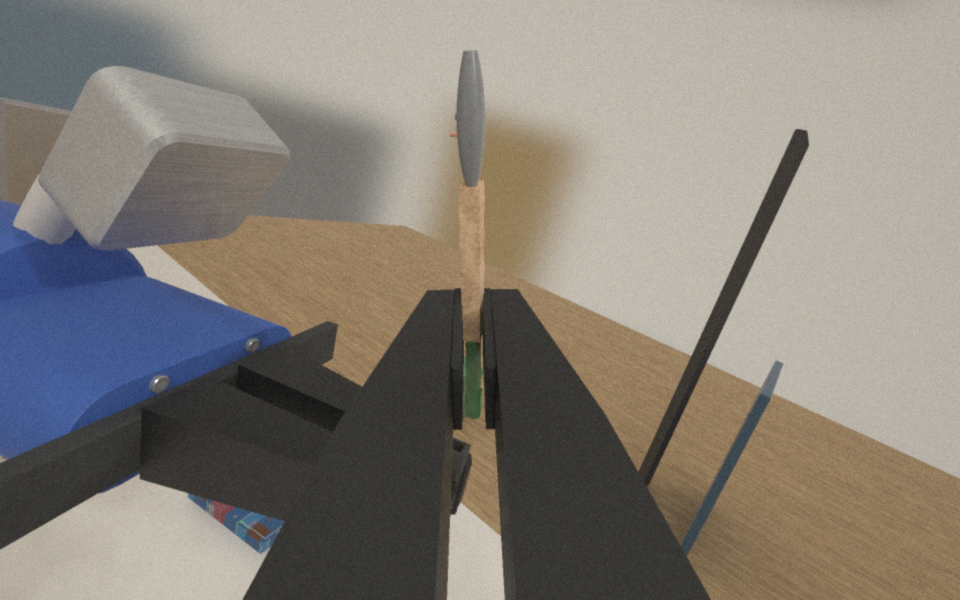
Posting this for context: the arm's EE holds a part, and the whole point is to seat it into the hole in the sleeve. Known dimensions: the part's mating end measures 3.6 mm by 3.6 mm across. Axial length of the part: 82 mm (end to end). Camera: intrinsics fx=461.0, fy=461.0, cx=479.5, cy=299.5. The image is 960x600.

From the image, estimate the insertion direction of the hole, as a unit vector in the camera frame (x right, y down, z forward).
[-0.26, 0.92, 0.29]
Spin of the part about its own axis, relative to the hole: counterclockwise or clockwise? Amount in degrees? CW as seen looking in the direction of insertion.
Unclear from this view: probably between 15 degrees clockwise and 15 degrees counterclockwise. A closer look or another angle would help.
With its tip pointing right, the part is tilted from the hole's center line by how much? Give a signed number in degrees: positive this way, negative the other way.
+13
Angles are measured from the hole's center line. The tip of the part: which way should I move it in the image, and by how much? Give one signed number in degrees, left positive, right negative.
13°
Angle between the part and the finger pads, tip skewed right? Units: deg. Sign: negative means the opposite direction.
0
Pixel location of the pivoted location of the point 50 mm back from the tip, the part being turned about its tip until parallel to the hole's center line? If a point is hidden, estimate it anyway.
(532, 225)
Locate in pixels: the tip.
(474, 416)
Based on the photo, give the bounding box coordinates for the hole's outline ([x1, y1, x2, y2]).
[446, 438, 465, 452]
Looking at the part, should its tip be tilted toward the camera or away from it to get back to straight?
toward
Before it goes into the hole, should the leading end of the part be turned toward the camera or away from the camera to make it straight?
toward
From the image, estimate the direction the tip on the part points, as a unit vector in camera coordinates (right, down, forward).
[0.00, 0.85, 0.52]
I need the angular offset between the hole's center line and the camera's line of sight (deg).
56 degrees
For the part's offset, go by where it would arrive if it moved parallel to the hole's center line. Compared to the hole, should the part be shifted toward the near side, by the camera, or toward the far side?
Toward the far side, 2.8 mm.
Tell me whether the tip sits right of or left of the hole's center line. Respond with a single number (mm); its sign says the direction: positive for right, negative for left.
+2.3
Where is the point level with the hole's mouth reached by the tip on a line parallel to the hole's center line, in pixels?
(462, 454)
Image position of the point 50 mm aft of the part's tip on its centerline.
(472, 233)
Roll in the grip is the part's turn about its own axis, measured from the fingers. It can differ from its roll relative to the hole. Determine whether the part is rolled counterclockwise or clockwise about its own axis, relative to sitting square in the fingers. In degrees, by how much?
Unclear from this view: probably between 27 degrees clockwise and 3 degrees counterclockwise. I'd look again from closer, or from another side.
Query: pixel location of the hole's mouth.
(456, 445)
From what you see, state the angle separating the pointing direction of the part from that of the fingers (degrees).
90 degrees
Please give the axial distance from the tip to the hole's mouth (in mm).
11.7 mm
